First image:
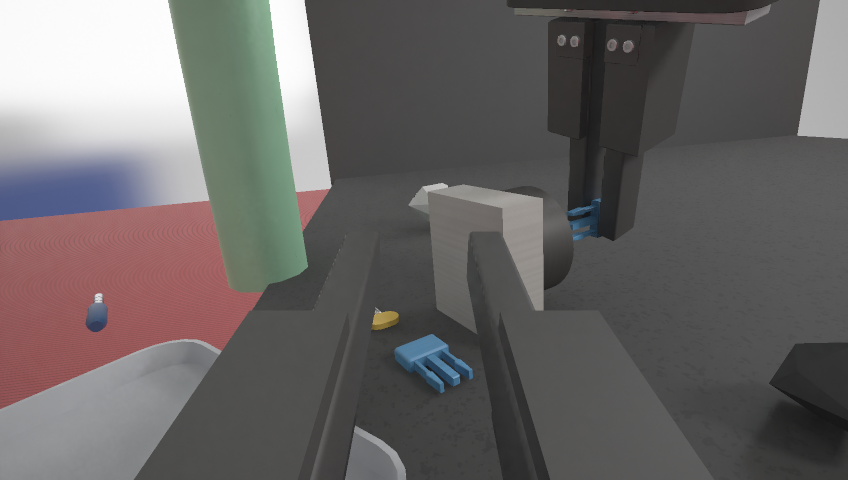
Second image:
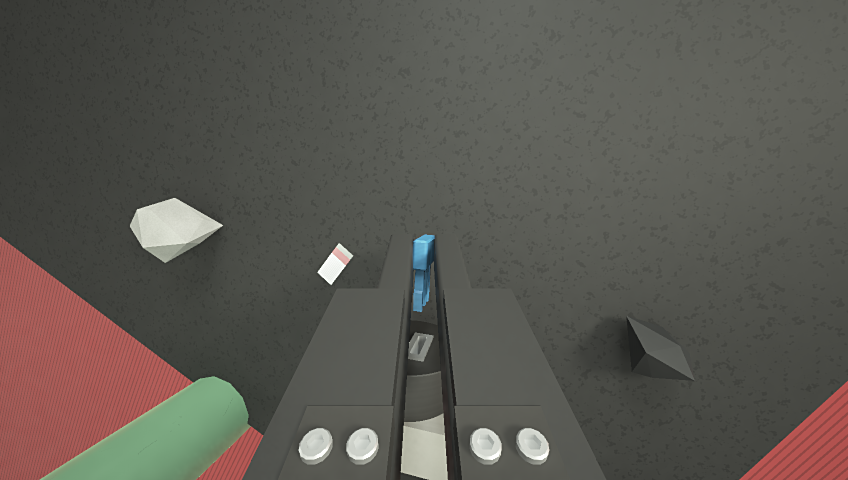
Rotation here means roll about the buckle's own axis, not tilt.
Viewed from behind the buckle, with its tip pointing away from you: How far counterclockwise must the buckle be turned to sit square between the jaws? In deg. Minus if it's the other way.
13

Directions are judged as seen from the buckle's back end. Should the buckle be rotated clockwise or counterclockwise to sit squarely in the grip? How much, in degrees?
Counterclockwise, 13°
